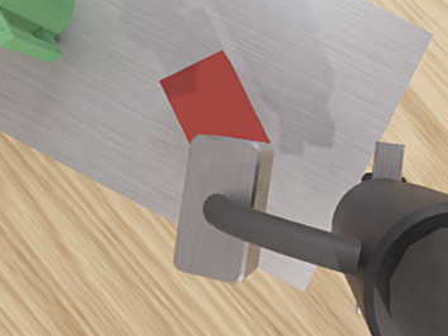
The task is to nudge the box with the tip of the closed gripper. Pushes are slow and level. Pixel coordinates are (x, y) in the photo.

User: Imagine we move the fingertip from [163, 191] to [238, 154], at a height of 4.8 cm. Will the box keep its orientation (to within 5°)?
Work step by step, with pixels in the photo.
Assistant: In the photo, it goes mostly right.
The center of mass is at [218, 113]. Projected to the push's height, it's at [214, 112].
The push's line passes below the center of mass.
Pushing right, below the center of mass, turns it counterclockwise.
Answer: No.
